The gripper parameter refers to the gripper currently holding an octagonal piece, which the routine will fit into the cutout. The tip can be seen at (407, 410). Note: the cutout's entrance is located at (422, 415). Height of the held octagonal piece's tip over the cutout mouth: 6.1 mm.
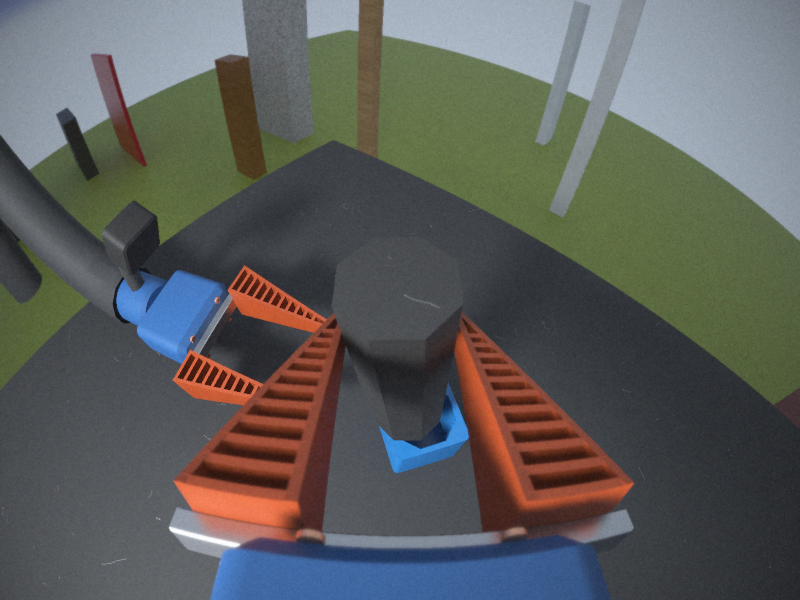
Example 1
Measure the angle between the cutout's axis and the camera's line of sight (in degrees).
20 degrees
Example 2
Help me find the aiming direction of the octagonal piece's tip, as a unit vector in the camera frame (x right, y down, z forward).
[0.04, 0.56, 0.83]
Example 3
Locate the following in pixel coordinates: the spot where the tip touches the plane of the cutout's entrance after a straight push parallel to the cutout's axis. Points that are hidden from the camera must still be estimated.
(406, 413)
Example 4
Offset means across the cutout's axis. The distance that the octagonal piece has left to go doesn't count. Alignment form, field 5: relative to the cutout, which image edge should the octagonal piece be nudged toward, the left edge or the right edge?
Right edge
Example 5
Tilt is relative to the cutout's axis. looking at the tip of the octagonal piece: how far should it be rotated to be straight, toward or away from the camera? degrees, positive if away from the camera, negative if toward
-5°
